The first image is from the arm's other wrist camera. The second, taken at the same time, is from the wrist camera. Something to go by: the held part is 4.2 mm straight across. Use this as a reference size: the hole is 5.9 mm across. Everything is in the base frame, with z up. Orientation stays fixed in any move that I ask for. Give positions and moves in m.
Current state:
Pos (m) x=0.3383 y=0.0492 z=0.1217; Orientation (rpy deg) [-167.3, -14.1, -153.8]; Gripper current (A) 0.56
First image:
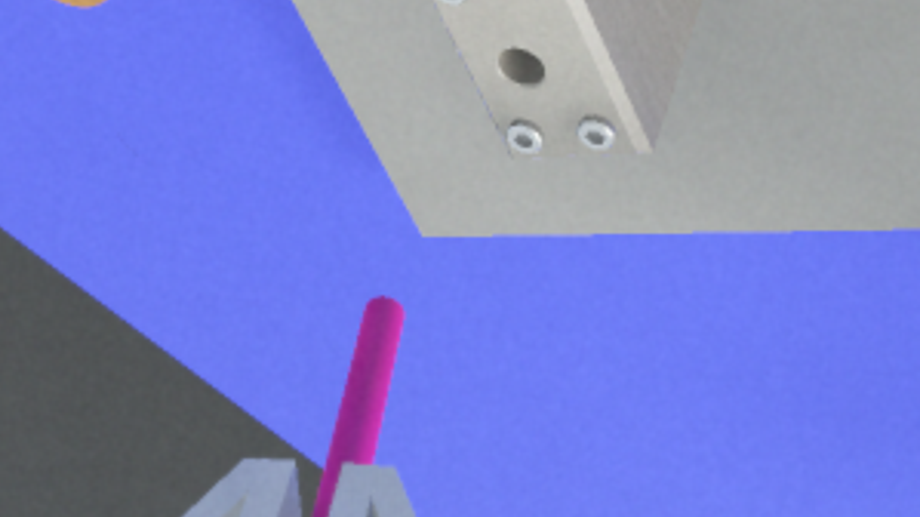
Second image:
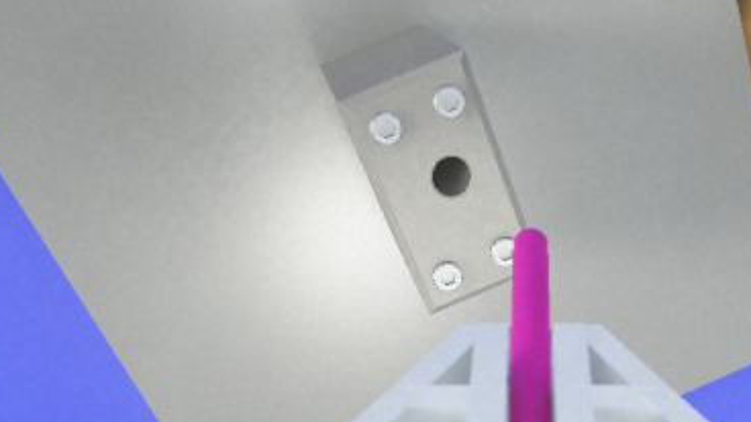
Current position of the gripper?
x=0.3383 y=0.0492 z=0.1217
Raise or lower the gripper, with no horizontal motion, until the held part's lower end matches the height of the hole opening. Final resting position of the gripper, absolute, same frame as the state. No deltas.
x=0.3383 y=0.0492 z=0.0844
